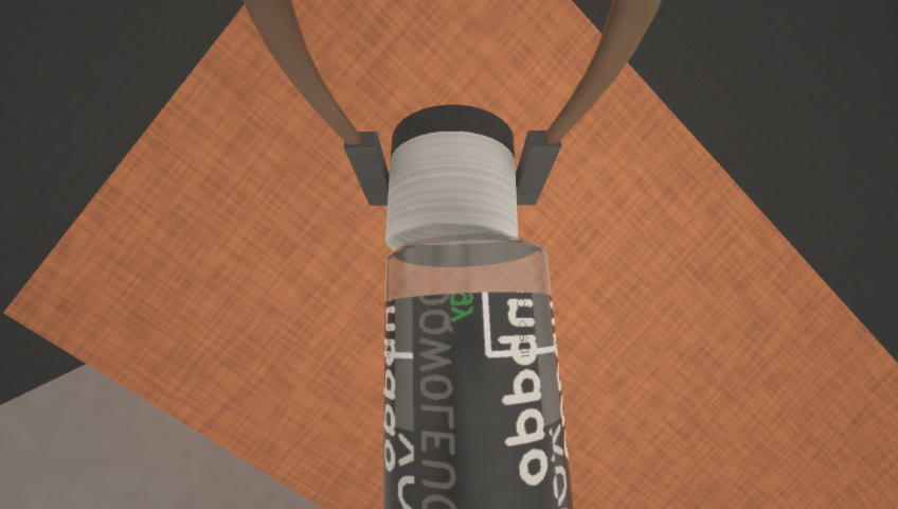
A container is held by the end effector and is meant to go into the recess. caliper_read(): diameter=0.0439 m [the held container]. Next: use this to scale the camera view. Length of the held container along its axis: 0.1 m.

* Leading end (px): (465, 254)
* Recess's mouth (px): (451, 245)
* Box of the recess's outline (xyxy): [391, 225, 512, 260]
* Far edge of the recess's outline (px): (452, 260)
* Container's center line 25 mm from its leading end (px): (469, 346)
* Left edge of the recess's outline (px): (392, 245)
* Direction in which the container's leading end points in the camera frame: [-0.03, -0.97, 0.22]
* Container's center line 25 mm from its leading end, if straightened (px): (465, 346)
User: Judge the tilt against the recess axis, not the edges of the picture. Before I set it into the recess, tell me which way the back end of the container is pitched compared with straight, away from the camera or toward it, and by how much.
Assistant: Away from the camera by 2°
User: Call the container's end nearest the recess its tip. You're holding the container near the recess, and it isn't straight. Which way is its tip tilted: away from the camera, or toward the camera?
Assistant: toward
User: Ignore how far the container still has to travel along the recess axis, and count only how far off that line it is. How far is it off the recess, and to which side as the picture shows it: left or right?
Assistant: 4 mm to the right
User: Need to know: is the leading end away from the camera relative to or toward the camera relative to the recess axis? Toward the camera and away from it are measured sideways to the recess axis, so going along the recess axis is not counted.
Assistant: Toward
